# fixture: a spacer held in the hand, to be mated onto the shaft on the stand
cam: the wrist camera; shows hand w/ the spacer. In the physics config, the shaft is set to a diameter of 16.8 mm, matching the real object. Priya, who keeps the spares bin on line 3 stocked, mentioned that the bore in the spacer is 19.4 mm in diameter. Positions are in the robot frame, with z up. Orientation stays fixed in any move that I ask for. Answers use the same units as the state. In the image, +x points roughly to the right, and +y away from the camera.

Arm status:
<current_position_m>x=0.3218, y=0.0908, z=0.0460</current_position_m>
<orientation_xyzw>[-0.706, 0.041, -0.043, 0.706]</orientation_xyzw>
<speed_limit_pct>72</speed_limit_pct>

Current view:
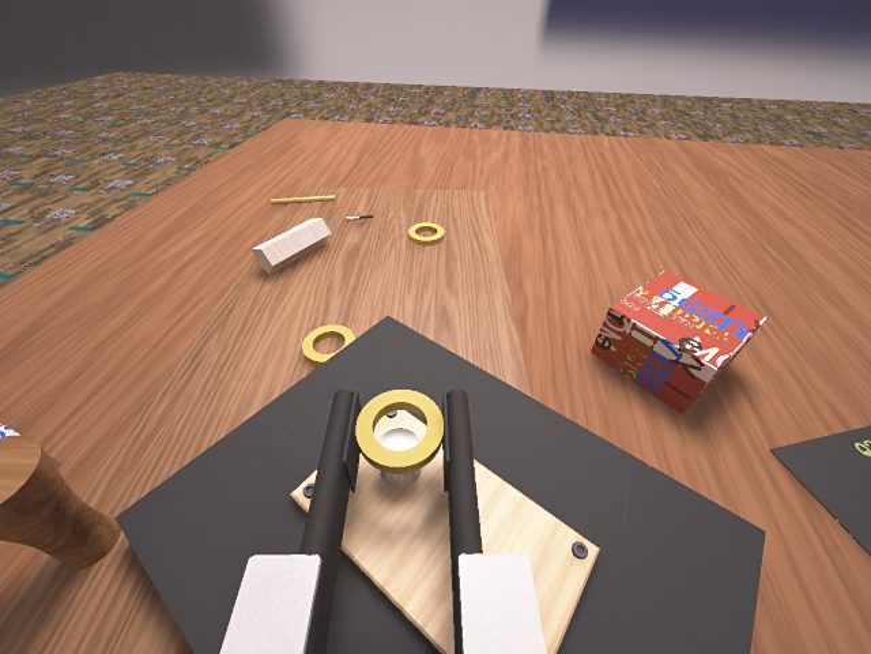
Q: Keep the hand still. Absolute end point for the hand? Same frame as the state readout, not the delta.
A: x=0.3218, y=0.0908, z=0.0460
